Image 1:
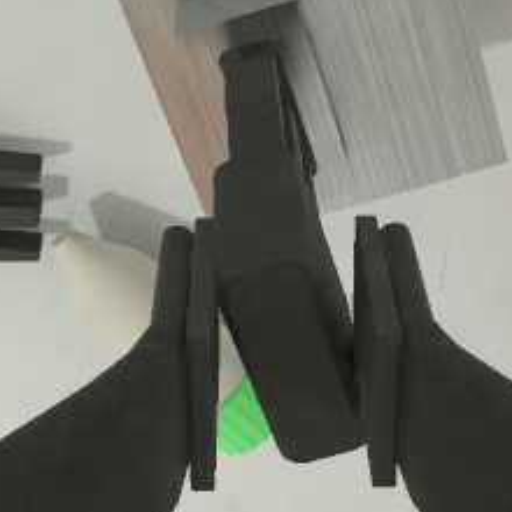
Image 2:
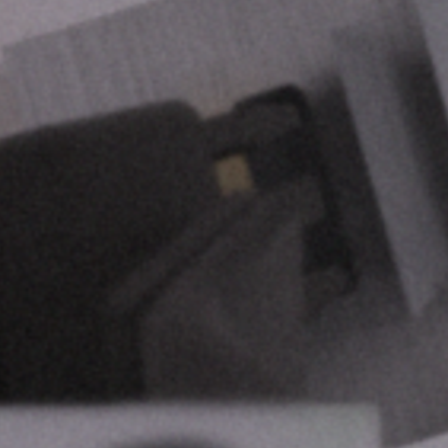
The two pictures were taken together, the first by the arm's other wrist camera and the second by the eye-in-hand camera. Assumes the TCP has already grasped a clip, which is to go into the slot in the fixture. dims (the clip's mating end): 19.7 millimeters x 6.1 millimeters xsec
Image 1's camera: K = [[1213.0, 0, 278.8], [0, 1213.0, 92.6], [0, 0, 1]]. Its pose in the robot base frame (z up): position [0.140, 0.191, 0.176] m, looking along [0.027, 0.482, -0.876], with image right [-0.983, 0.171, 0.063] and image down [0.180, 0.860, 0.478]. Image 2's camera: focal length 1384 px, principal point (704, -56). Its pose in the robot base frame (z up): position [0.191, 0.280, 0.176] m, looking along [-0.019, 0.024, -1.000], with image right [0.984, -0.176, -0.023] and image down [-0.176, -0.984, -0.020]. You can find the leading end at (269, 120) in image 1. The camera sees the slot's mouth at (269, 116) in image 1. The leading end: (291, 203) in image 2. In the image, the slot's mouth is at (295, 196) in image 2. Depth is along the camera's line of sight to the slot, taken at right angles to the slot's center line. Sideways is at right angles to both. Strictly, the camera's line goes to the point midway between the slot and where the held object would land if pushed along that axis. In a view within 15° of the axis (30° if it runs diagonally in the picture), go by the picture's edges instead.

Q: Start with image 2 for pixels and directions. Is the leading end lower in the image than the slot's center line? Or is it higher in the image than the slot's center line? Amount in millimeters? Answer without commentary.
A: 0 mm
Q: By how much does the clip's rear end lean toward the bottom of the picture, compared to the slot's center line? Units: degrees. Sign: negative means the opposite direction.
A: 0
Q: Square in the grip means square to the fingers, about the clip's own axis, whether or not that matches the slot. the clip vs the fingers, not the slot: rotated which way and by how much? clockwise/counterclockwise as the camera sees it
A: counterclockwise, 17°
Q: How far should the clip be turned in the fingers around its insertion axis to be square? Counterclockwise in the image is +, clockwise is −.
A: -17°
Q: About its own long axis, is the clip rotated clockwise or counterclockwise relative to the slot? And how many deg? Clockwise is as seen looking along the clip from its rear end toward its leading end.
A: 0°
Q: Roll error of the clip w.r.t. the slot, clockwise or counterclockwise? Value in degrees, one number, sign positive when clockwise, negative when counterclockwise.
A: 0
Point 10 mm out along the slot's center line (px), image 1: (274, 158)
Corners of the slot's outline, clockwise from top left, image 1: (215, 53), (273, 36), (320, 175), (266, 191)
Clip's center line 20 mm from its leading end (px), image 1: (279, 212)
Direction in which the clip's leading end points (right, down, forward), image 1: [-0.06, -0.48, 0.87]
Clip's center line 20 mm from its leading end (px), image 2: (211, 244)
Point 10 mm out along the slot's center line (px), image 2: (259, 214)
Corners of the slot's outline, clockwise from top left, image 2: (227, 101), (300, 79), (363, 291), (289, 314)
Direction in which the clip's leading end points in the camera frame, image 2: [0.02, 0.02, 1.00]
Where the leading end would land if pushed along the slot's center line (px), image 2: (296, 200)
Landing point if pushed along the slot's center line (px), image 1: (268, 113)
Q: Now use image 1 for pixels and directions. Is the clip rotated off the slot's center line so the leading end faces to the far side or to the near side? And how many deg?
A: 0°
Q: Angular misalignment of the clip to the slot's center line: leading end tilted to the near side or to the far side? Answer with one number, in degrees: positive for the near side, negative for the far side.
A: 0
